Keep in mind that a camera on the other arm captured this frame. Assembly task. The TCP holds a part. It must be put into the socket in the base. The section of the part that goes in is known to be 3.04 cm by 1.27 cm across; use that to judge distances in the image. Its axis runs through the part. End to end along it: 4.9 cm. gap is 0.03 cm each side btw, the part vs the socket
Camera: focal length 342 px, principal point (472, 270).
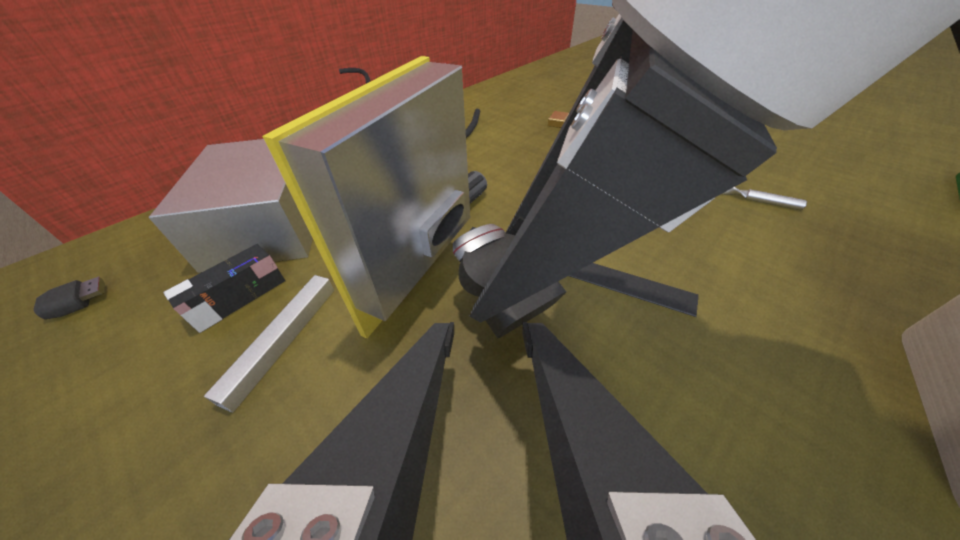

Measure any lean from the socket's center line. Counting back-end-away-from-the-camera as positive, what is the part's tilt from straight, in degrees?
-7 degrees

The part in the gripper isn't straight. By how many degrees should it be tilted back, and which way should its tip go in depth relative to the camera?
7°, tip toward the camera

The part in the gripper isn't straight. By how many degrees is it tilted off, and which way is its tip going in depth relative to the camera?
7°, tip away from the camera

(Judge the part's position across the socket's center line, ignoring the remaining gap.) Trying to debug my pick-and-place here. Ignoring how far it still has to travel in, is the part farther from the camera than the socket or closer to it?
Farther

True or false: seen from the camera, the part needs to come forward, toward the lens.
True

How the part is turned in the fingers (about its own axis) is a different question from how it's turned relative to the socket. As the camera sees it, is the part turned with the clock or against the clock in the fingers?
against

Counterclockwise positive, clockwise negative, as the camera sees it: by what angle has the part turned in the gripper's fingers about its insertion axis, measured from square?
9°

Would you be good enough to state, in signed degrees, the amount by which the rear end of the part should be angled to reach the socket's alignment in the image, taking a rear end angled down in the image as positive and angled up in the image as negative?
-34°

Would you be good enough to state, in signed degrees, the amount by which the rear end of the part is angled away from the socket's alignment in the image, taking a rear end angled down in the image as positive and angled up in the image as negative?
+34°

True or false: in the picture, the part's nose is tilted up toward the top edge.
True

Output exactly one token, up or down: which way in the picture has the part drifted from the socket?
down

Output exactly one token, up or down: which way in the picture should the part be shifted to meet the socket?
up

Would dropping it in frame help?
No
